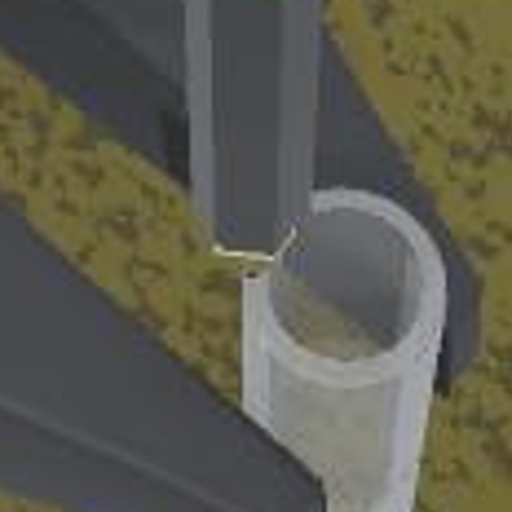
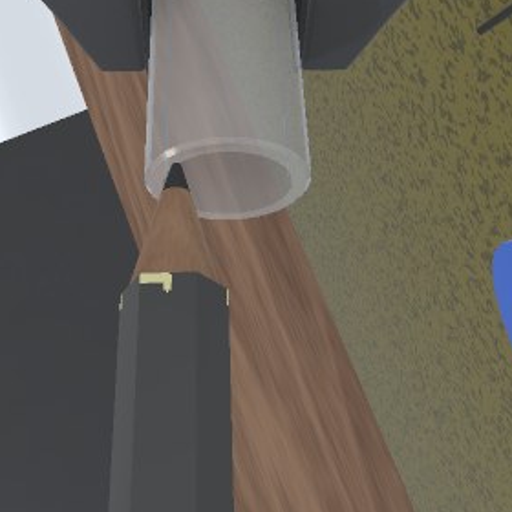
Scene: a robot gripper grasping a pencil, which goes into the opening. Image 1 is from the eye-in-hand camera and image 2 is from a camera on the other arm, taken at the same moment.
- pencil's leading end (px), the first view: (250, 273)
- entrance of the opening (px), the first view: (345, 282)
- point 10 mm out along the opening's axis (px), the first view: (350, 219)
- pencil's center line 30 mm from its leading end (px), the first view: (252, 60)
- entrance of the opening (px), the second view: (227, 184)
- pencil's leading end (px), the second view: (176, 165)
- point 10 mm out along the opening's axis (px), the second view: (230, 299)
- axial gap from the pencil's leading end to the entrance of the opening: 1 mm
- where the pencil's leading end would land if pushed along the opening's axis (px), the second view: (176, 154)
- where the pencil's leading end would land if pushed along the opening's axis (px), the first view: (250, 279)
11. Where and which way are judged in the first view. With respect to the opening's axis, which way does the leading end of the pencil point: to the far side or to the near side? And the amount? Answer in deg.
0°
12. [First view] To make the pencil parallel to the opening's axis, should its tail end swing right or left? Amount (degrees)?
0°
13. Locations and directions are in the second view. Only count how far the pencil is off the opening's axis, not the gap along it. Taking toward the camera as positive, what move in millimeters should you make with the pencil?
-5 mm
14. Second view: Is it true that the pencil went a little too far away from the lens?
No
